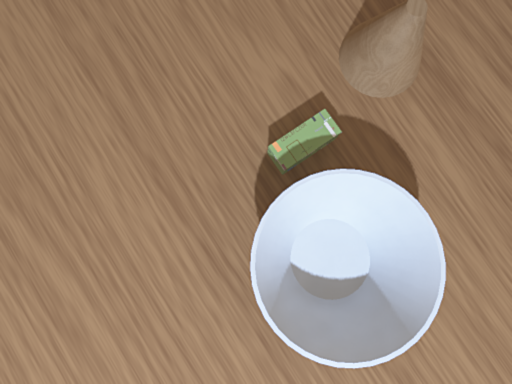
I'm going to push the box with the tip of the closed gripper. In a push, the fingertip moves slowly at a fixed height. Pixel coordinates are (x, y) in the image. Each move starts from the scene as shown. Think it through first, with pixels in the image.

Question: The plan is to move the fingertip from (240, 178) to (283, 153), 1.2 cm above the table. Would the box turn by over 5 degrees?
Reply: Center of mass: (303, 142)
The line of the push goes through the center of mass.
That leaves almost no lever to turn it.
Answer: No.

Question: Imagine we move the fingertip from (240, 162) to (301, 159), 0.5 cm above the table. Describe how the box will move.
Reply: Center of mass: (303, 142)
Looking along the push, its line passes 1.4 cm right of the center of mass.
Pushing on the right turns it counterclockwise.
Answer: It slides, and turns counterclockwise by about 20° (seen from above).
